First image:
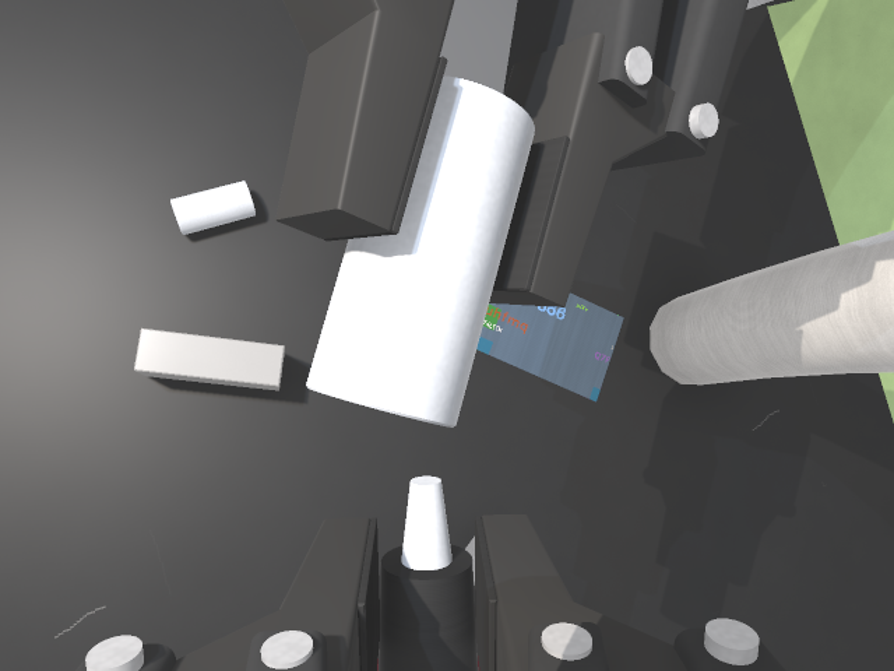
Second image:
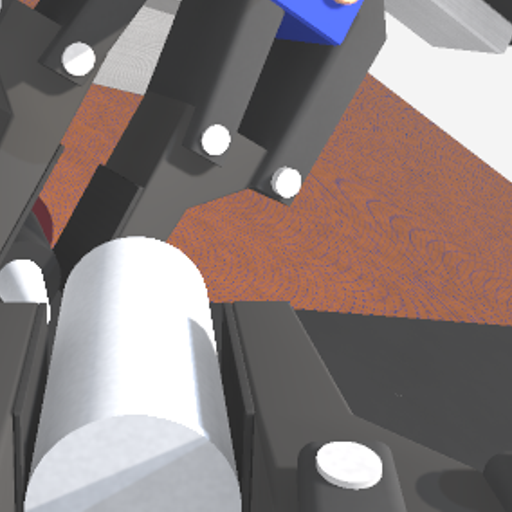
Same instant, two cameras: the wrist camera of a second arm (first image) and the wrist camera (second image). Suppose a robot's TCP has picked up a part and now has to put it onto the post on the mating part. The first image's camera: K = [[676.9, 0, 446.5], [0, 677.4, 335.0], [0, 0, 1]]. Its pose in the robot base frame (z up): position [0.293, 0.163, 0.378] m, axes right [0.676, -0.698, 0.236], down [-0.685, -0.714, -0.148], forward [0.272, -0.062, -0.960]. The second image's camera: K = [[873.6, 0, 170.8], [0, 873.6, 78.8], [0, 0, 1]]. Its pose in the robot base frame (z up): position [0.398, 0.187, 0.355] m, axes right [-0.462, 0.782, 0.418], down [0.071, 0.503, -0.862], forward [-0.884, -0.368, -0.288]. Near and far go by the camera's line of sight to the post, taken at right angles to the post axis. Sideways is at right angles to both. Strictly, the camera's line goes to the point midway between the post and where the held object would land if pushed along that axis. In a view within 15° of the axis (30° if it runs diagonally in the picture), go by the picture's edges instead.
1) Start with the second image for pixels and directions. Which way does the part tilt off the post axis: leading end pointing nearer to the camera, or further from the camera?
Further
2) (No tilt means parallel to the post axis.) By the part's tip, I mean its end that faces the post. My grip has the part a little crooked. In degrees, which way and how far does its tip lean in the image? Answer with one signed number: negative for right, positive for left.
-17°
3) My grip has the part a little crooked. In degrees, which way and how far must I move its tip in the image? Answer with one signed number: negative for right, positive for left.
17°
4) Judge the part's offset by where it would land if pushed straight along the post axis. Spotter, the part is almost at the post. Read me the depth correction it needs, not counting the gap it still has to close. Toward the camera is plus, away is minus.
-0.9 mm
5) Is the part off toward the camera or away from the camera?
toward the camera
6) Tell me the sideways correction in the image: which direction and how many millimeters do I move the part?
Left, 11.9 mm
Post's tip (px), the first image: (425, 480)
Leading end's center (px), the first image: (380, 407)
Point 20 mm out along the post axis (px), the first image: (423, 335)
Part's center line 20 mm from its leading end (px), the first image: (425, 249)
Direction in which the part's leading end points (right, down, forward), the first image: [-0.26, 0.96, -0.10]
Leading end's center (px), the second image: (135, 304)
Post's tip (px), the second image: (35, 316)
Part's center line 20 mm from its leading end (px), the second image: (134, 393)
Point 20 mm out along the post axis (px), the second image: (73, 395)
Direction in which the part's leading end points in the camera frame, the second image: [-0.04, -0.22, 0.98]
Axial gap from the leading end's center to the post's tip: 12.3 mm
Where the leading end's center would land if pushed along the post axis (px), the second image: (107, 264)
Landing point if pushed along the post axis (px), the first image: (382, 507)
